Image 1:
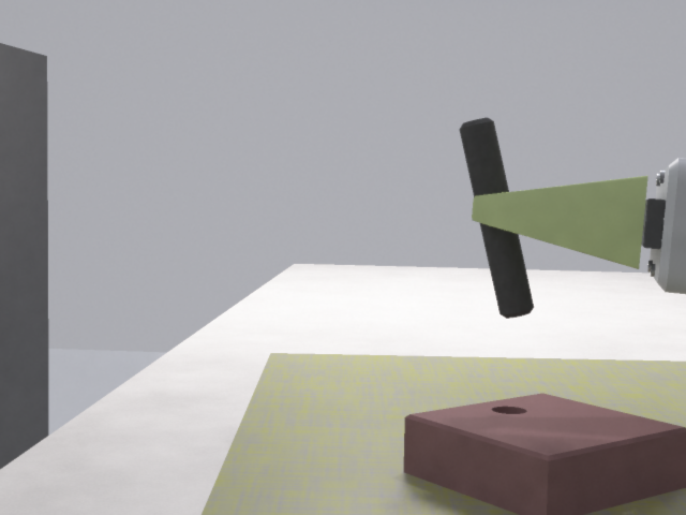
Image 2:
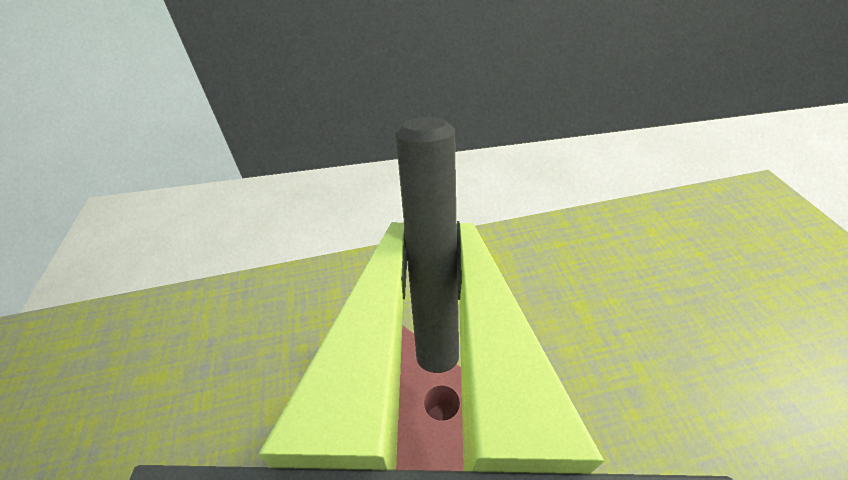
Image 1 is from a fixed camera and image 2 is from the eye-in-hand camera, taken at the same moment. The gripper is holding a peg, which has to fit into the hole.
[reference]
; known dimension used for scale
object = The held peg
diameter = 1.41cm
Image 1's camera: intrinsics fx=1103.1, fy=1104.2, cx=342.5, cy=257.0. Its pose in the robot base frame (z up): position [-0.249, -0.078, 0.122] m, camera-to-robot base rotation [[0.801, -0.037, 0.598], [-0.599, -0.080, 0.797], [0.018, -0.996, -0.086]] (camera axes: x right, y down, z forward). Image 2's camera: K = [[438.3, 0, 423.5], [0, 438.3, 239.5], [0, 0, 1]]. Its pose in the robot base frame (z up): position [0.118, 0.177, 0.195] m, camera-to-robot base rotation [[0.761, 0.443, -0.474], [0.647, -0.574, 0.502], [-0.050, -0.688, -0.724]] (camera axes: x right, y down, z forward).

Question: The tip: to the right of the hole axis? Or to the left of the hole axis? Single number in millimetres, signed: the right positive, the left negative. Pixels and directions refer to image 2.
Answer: -0.6
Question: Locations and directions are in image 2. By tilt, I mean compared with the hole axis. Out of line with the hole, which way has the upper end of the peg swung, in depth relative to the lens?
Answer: Away from the lens
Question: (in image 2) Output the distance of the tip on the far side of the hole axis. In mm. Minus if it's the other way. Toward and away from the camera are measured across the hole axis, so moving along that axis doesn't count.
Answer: -2.3
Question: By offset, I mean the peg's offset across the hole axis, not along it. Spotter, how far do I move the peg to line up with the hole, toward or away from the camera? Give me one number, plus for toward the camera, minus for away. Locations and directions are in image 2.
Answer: -2.3 mm
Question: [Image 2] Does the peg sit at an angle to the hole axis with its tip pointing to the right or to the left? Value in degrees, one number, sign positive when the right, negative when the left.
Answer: 0.1
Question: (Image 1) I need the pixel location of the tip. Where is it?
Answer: [517, 315]
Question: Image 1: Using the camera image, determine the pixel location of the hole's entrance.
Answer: [509, 410]
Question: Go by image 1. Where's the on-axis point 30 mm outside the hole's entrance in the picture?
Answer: [511, 336]
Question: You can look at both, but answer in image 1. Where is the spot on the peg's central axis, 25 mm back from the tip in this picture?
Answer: [504, 254]
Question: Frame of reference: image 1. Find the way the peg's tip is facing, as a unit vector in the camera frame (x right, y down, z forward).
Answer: [0.22, 0.98, 0.04]
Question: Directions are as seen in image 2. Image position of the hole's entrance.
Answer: [441, 402]
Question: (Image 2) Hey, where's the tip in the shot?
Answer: [437, 360]
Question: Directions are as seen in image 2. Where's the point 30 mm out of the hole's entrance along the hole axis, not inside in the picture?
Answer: [440, 366]
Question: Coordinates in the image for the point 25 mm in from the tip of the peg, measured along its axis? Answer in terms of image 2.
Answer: [434, 302]
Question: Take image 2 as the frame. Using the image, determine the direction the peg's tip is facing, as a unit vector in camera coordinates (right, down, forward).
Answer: [0.06, 0.84, 0.54]
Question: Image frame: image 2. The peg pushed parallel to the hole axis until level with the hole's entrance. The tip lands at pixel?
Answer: [440, 408]
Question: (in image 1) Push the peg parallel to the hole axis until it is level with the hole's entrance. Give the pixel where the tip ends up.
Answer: [514, 410]
